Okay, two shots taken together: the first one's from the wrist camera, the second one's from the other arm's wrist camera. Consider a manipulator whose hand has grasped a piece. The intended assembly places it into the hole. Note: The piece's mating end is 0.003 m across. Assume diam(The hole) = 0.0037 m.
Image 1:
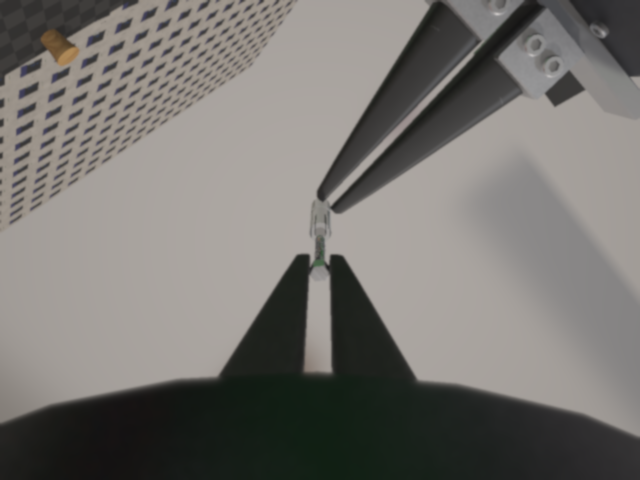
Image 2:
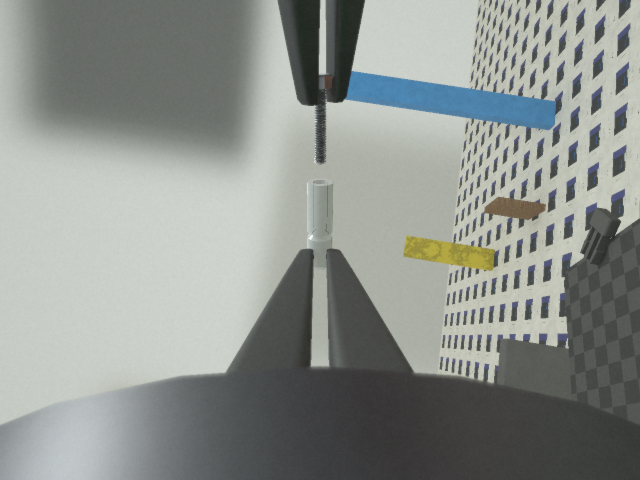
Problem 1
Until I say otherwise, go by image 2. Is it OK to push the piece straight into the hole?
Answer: Yes. It's lined up and straight, so slide it straight in.
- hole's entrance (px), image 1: x=320, y=232
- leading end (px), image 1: x=320, y=239
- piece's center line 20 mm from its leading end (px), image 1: x=319, y=272
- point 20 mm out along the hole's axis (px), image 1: x=319, y=263
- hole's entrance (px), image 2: x=320, y=182
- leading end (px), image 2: x=320, y=162
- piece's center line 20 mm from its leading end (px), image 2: x=320, y=77
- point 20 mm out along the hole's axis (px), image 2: x=320, y=99
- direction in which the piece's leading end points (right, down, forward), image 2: [0.00, 0.91, 0.41]
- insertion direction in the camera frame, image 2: [0.00, 0.91, 0.41]
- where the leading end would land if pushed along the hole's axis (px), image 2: x=320, y=182
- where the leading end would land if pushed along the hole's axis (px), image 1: x=320, y=232
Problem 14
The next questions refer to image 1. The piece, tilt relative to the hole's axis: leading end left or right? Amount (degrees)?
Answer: 0°
